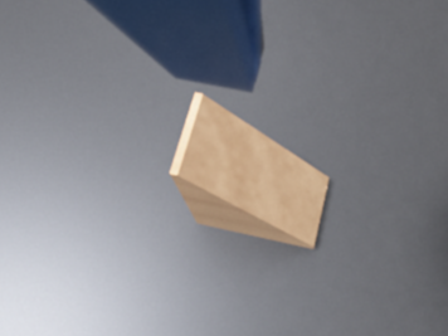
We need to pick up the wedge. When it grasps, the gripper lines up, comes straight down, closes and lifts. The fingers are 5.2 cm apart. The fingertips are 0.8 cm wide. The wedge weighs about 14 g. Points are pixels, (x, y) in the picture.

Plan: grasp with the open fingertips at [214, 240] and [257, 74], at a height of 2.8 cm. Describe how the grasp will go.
It's held firmly, and lifts cleanly.
